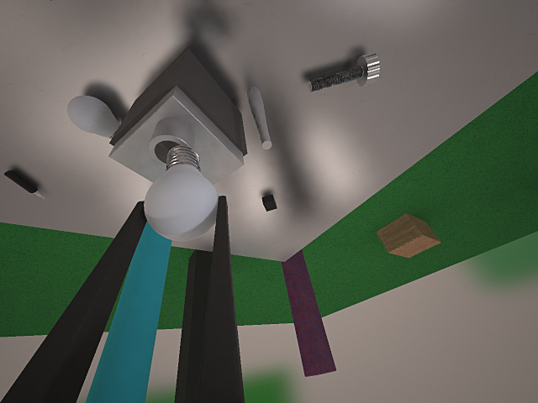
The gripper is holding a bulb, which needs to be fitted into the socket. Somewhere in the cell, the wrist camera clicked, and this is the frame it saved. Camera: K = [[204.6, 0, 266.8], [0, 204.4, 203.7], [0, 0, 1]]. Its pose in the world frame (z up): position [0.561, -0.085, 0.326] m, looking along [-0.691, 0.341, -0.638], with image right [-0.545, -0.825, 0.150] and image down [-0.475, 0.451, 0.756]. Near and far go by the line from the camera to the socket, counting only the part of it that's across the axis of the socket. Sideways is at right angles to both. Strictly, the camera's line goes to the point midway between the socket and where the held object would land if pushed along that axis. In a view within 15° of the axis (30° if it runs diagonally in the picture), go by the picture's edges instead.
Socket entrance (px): (171, 153)
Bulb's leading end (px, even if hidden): (183, 157)
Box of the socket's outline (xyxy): [154, 140, 186, 165]
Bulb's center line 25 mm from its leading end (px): (184, 176)
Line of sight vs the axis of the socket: 38°
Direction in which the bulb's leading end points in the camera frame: [-0.26, -0.73, 0.63]
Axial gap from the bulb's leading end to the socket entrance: 13 mm
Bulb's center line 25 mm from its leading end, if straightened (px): (180, 177)
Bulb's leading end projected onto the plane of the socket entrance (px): (185, 148)

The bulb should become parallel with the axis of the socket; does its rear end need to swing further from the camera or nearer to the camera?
Further

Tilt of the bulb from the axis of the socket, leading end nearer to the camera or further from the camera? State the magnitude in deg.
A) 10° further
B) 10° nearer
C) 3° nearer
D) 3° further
D

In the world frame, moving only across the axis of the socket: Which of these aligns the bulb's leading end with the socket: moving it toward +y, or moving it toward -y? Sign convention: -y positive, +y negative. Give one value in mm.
-13

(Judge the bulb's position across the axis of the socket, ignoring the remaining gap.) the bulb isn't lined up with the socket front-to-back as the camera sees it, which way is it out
forward, toward the camera

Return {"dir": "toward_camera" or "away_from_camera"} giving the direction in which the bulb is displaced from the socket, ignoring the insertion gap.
{"dir": "toward_camera"}

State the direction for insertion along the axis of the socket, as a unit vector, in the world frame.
[0.00, 0.00, -1.00]

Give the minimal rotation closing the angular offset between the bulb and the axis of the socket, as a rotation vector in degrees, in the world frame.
[-6, 3, 0]

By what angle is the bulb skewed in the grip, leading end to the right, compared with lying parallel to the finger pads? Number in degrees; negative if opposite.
-9

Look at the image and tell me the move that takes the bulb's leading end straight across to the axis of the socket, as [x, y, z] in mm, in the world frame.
[4.5, 13.2, 0.0]

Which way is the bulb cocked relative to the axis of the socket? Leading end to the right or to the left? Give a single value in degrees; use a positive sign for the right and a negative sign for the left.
-6

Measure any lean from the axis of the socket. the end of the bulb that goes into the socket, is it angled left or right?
left
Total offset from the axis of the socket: 14 mm
